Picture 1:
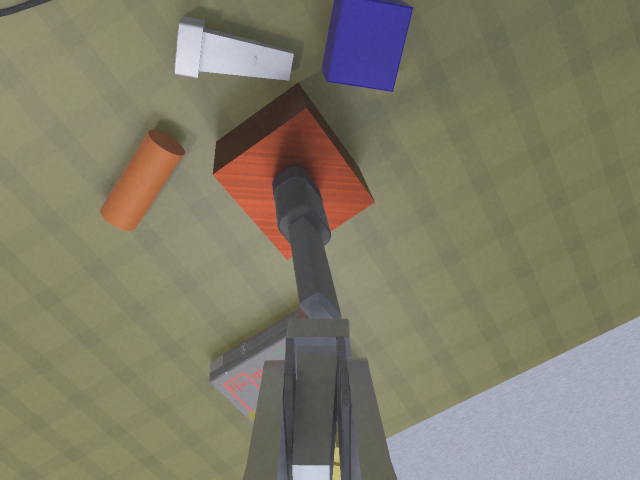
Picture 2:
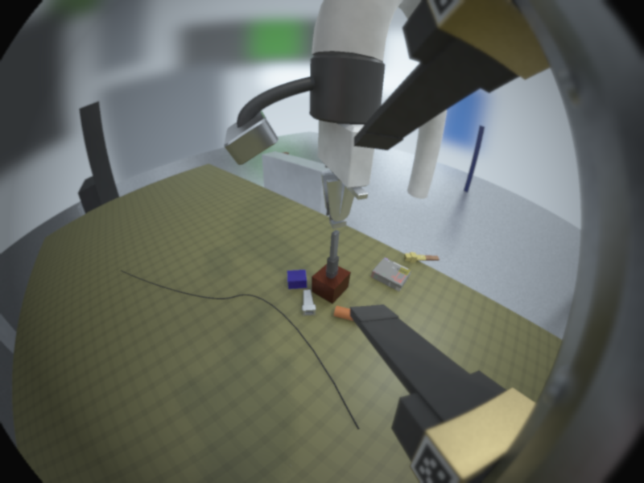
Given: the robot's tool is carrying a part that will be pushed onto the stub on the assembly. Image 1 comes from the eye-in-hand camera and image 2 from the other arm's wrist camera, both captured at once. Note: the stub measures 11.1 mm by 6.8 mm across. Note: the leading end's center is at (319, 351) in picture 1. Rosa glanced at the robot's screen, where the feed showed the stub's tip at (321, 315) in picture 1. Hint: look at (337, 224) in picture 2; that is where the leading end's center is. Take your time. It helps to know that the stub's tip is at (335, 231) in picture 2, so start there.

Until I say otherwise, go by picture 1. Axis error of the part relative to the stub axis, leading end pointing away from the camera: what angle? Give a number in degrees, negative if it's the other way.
8

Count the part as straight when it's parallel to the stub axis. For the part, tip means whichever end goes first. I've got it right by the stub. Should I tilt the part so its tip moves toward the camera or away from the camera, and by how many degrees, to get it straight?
Tip toward the camera, 8°

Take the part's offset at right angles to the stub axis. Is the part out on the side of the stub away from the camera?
Yes

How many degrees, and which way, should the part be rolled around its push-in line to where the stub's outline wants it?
34° counterclockwise.

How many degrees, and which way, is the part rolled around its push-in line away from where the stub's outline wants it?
34° clockwise.

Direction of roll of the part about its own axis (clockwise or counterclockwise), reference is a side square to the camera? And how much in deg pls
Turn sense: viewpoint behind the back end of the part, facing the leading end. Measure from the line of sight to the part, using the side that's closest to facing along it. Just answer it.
4° counterclockwise
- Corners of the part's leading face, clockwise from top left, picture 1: (288, 317), (349, 317), (349, 384), (291, 384)
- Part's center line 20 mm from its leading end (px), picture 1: (316, 406)
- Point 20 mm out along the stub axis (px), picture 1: (332, 369)
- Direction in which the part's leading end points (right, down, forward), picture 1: [0.03, -0.37, 0.93]
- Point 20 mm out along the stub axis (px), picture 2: (336, 218)
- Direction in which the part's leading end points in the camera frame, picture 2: [0.03, 0.69, 0.72]
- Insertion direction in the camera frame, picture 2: [-0.04, 0.81, 0.58]
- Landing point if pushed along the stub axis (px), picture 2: (337, 232)
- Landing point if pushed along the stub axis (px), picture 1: (314, 320)

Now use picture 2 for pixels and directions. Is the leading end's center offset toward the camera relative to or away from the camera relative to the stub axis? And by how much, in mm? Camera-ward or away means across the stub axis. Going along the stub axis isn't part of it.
1.1 mm toward

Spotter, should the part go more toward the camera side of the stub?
No
